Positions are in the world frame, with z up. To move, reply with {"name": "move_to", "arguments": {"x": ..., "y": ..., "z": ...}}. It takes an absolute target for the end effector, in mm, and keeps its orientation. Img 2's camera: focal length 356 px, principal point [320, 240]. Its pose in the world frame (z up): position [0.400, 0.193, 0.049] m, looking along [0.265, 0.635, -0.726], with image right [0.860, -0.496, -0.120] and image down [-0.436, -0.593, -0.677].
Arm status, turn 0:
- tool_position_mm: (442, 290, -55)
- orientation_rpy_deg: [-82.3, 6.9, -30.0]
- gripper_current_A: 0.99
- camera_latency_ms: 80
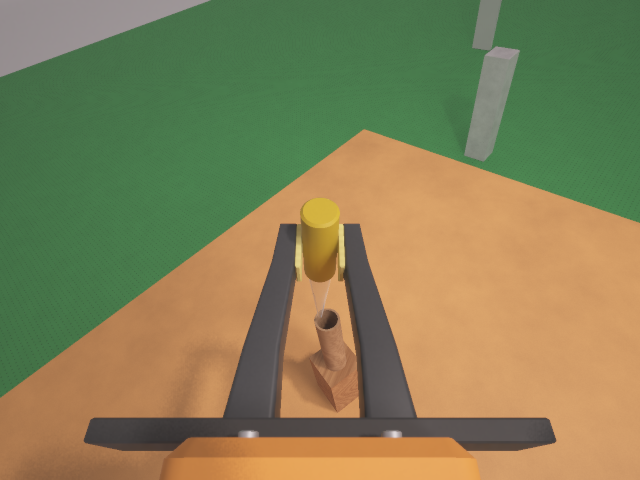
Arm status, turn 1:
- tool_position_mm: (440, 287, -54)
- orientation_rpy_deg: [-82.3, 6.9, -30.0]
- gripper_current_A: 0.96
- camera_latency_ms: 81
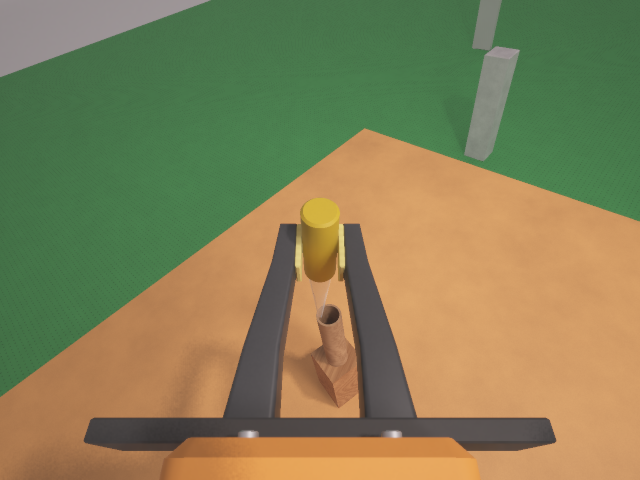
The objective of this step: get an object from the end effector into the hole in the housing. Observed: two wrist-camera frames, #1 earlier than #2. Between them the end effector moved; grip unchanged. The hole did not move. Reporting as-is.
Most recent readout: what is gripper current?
0.96 A
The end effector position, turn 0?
(442, 290, -55)
